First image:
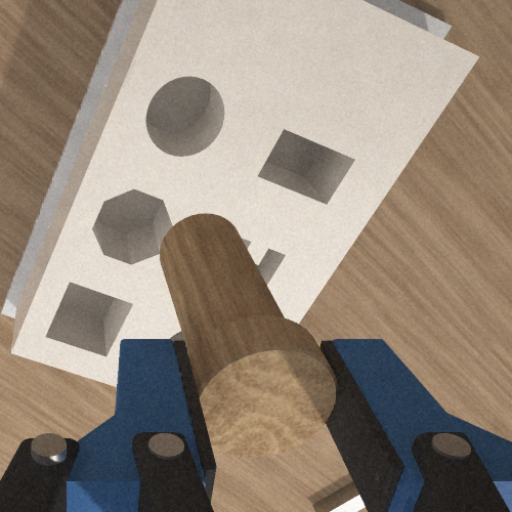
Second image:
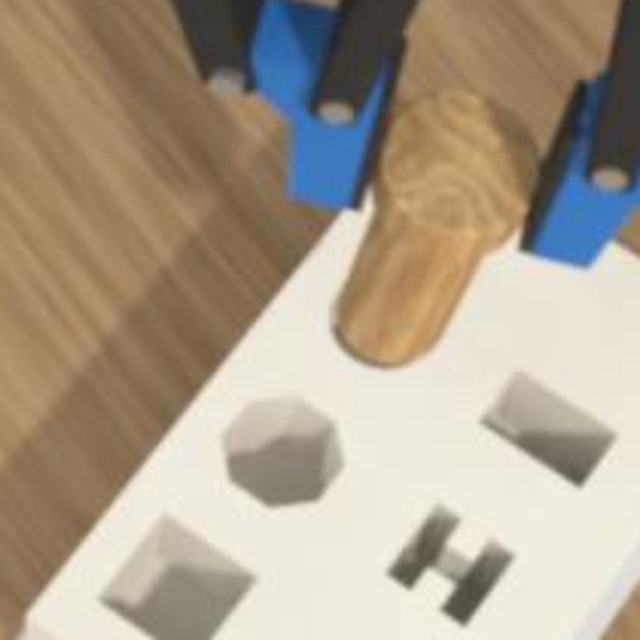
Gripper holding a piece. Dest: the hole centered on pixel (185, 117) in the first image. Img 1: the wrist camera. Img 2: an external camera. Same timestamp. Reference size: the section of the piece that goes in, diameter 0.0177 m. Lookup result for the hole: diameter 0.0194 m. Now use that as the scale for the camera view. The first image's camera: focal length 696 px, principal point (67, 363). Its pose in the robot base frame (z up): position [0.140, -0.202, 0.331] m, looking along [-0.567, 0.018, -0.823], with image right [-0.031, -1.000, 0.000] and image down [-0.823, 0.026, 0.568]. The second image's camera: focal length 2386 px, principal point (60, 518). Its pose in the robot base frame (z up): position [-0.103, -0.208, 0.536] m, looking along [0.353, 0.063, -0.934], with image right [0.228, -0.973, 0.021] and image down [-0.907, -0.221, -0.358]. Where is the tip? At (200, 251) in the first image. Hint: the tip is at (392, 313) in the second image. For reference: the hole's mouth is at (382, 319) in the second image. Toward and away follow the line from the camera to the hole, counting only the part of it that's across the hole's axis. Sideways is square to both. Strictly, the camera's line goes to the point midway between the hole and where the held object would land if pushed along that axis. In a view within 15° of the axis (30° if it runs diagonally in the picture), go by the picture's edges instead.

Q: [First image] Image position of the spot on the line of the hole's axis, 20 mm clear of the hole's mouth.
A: (197, 142)
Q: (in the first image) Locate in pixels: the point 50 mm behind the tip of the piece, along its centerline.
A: (261, 396)
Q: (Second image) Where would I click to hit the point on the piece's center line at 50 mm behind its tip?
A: (458, 169)
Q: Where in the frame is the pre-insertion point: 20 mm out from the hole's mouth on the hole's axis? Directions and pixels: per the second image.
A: (400, 268)
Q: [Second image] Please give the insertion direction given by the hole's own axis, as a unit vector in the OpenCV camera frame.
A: [-0.02, 0.36, 0.93]
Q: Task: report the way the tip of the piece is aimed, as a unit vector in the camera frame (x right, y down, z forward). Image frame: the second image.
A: [-0.05, 0.32, 0.95]
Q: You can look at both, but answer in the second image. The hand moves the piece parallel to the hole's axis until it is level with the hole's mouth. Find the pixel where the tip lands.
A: (359, 409)
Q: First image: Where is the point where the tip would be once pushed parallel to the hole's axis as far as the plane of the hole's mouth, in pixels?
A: (177, 187)
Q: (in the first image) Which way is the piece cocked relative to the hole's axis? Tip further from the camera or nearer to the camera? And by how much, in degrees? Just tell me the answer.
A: nearer, 3 deg
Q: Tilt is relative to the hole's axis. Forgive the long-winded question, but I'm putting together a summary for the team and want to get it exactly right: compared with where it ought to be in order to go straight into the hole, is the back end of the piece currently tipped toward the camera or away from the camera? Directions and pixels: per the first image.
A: Away
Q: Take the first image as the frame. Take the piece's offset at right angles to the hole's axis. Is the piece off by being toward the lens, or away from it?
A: Away from the lens, 15.9 mm.
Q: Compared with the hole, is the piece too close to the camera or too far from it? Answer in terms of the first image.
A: Too far
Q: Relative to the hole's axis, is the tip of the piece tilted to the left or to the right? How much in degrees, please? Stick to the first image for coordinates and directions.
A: left, 1 deg
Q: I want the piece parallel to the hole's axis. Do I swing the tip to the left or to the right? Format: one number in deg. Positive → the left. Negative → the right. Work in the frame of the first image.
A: -1
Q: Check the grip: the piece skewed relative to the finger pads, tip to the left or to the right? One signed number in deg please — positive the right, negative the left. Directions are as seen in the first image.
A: -2
